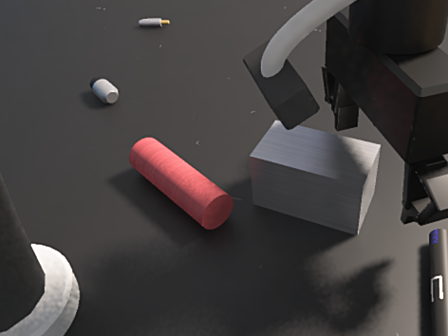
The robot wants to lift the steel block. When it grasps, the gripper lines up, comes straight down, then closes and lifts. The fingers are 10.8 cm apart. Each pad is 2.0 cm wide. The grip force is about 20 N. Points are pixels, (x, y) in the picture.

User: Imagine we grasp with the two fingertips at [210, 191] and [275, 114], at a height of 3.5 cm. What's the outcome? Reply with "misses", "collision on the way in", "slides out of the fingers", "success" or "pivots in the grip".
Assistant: misses
